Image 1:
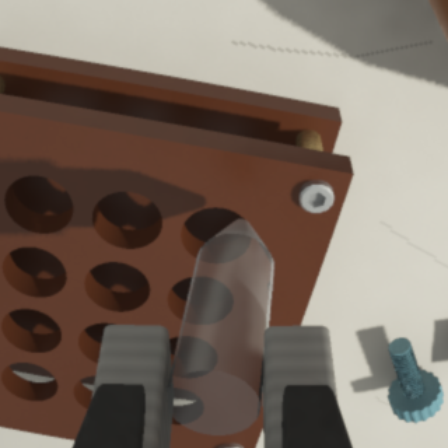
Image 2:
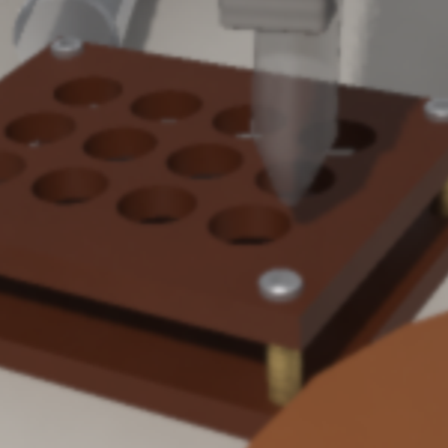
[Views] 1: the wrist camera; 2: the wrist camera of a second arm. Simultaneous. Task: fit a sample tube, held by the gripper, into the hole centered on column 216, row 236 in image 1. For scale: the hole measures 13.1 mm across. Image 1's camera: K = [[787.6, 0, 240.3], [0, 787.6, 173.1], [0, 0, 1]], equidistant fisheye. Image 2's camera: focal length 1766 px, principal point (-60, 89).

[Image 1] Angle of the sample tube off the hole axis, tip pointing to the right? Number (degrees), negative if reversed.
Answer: 5.3

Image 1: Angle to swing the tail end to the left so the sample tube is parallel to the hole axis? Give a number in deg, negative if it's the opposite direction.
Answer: -5.3

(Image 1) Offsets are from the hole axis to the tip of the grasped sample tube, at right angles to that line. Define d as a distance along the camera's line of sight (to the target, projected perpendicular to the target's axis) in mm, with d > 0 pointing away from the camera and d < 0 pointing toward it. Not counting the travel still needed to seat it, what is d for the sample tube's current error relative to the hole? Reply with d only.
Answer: -8.0

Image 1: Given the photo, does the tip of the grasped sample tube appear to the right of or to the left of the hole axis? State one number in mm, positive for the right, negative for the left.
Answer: 4.5

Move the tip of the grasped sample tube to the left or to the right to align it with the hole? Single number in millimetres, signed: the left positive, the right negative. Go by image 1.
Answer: 4.5

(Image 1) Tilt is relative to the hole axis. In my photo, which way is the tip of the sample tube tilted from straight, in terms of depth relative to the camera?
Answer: Away from the camera

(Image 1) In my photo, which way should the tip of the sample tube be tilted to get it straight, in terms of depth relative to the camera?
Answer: Toward the camera
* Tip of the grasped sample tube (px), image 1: (241, 226)
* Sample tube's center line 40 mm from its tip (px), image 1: (214, 395)
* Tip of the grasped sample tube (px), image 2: (290, 201)
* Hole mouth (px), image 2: (249, 224)
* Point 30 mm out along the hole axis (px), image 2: (240, 50)
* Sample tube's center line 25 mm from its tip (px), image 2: (296, 46)
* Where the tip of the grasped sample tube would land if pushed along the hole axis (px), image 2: (292, 244)
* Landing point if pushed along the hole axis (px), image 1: (241, 201)
